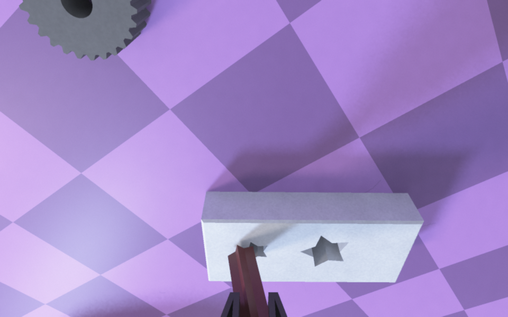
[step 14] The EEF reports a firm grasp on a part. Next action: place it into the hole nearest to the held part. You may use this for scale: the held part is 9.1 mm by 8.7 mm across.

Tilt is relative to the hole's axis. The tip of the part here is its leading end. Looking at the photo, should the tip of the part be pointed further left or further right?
It should be pointed further right.
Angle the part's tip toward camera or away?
toward
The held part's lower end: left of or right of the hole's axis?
Left
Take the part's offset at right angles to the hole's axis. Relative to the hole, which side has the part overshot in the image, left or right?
Left
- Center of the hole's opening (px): (255, 251)
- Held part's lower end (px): (241, 253)
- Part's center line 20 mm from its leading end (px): (252, 306)
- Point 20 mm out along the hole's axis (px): (255, 307)
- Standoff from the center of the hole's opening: 1 mm
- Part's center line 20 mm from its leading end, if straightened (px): (239, 311)
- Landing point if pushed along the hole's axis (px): (241, 251)
